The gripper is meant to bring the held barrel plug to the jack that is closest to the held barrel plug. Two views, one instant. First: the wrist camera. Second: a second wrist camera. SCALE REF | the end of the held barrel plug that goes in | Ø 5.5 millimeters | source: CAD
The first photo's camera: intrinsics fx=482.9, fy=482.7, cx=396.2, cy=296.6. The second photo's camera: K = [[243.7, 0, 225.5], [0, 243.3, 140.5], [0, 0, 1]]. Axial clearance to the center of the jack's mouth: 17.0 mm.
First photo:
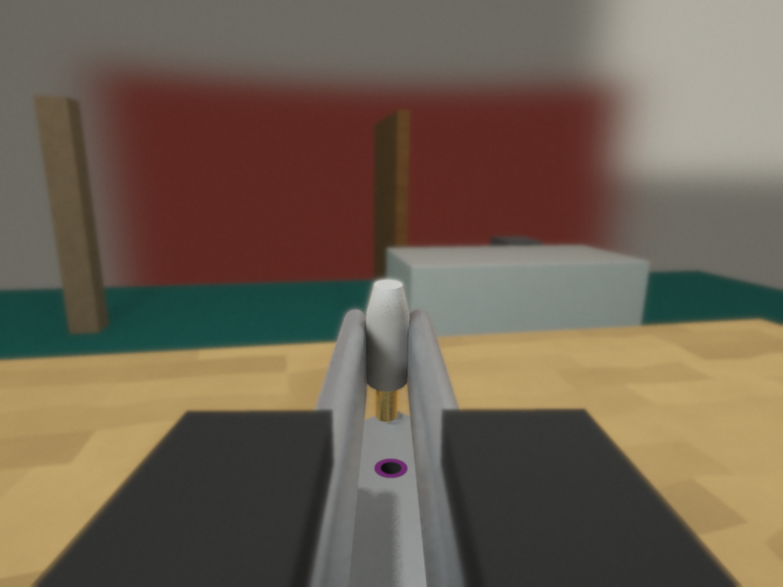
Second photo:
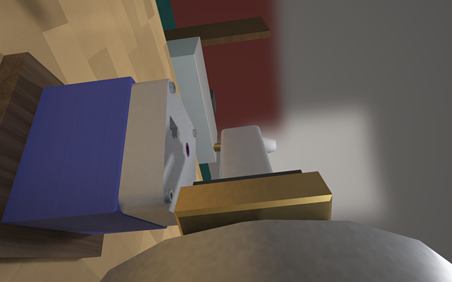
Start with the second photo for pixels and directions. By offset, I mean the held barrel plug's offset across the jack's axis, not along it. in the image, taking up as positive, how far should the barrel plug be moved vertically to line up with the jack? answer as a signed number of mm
+0.6 mm

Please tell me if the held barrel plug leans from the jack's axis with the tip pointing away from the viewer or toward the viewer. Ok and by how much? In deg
7° away

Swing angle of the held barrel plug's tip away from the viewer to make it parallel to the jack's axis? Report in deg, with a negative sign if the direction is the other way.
-7

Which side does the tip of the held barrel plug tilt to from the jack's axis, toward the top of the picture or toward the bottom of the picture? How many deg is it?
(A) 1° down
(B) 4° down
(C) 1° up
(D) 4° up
D

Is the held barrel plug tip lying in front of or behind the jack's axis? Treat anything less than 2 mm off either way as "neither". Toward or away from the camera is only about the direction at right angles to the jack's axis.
In front
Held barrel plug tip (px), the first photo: x=386, y=418
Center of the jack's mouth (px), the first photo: x=390, y=468
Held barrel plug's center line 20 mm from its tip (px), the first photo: x=387, y=347
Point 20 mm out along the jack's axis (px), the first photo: x=391, y=399
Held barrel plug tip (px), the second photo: x=214, y=147
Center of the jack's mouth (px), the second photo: x=187, y=149
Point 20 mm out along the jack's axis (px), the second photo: x=219, y=146
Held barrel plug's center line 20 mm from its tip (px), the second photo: x=247, y=146
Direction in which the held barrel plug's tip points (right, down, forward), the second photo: [-0.98, 0.05, 0.18]
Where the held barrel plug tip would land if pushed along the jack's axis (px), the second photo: x=186, y=150
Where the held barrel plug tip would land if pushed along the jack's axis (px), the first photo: x=385, y=477

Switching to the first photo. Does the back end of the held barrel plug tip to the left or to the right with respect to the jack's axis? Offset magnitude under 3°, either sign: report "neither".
neither
